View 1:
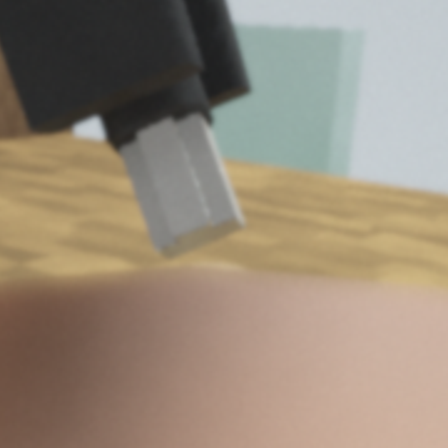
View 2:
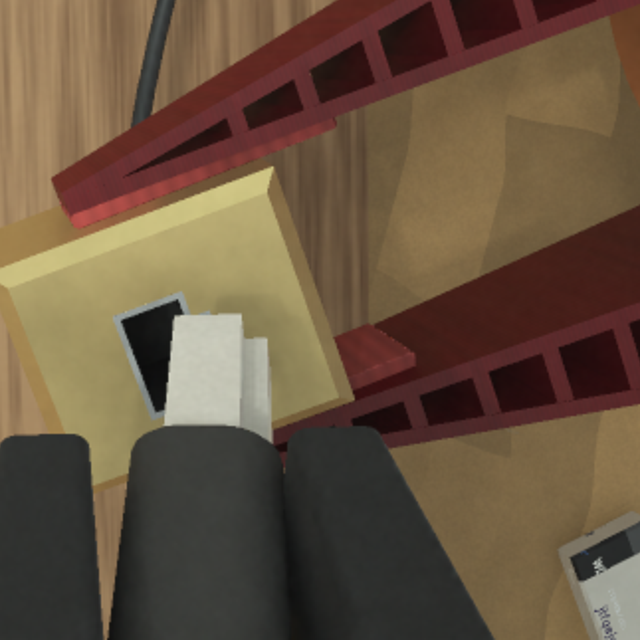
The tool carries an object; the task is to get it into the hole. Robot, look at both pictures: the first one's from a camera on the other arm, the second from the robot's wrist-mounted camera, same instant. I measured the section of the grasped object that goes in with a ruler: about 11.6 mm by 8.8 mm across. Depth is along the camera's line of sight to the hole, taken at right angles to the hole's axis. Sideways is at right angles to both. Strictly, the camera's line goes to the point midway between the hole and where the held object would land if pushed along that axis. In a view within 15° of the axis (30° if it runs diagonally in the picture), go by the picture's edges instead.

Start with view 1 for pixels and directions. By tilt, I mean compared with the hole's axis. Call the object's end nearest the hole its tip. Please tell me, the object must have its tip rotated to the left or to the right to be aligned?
To the left.

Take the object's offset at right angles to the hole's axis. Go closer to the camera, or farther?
Farther.

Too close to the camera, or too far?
Too close.

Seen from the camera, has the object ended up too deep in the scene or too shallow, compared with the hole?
Too shallow

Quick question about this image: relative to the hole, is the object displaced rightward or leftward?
It's displaced rightward.

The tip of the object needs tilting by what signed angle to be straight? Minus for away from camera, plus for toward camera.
-20.7°

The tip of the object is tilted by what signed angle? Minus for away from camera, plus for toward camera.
+20.7°

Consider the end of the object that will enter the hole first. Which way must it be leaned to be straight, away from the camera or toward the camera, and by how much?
Away from the camera, 20.7°
